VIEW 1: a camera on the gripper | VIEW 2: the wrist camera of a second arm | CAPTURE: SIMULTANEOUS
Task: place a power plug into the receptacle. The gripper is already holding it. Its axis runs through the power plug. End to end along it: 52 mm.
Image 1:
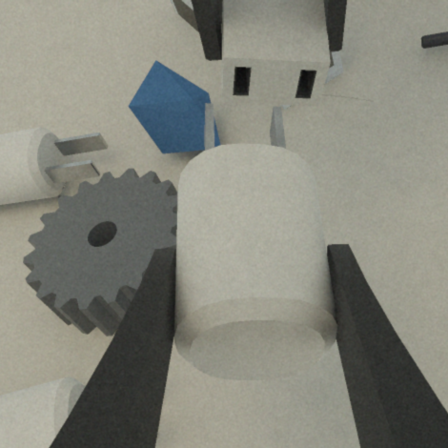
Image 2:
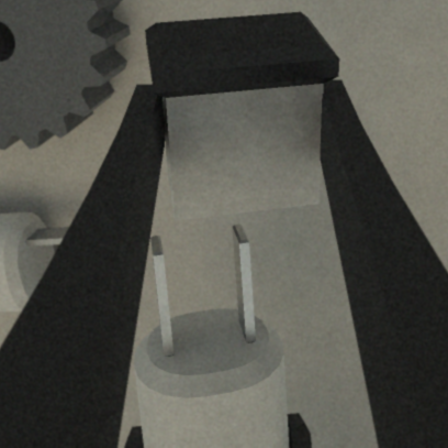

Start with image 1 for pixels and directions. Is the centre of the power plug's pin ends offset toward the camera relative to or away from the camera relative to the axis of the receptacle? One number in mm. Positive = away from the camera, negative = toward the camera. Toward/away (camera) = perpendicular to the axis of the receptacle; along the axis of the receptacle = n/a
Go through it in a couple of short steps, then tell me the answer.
Image 1: tip at (242, 117), receptacle at (273, 83)
Image 2: tip at (198, 237), receptacle at (240, 188)
Let g be the gap along the axis, d the offset away from image 1's camera, and s the offset to the right in image 1
s ≈ -6.4 mm
In image 1 it looks 5.8 mm out along the axis: 0.74 g + 0.67 d + 0.02 s = 5.8
In image 2 it looks 7.3 mm out along the axis: 0.84 g - 0.55 d - 0.03 s = 7.3
Solving: g = 8.3 mm, d = -0.3 mm
So: -0.3

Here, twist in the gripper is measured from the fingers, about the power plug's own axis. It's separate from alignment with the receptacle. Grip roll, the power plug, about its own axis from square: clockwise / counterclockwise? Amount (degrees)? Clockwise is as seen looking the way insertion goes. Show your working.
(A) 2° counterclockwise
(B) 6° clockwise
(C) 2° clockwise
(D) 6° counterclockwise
Across its tip, its midline runs from (204, 115) to (278, 118)
Square in the fingers, that would run from (205, 118) to (279, 115)
So it's rolled about 6° clockwise
So: B

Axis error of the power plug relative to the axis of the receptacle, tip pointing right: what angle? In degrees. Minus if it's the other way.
-2

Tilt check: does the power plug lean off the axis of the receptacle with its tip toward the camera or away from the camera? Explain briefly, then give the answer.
If it were straight, the power plug would be seen about 51° from end-on
It's seen about 39° from end-on
Its rear end leans 51 - 39 = 12° toward the camera, so its tip points away from the camera
So: away

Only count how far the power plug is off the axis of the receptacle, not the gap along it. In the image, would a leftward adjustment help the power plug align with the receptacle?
No

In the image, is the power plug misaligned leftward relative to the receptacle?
Yes
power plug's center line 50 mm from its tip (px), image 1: (256, 343)
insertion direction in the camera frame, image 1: [-0.03, -0.91, 0.41]
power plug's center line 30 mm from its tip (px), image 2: (213, 406)
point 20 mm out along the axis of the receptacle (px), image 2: (242, 294)
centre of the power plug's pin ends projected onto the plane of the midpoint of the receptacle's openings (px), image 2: (196, 191)
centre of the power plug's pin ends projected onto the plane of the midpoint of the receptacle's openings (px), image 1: (241, 83)

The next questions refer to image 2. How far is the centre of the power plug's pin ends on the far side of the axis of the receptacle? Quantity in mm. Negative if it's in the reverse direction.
-0.3

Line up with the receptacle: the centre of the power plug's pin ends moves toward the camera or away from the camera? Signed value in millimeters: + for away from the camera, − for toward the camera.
0.3
